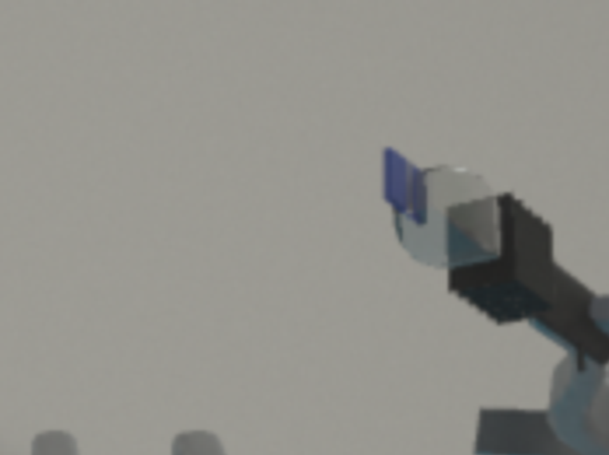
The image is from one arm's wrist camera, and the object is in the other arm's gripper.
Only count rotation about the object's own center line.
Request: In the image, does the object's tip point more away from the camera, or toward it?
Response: toward
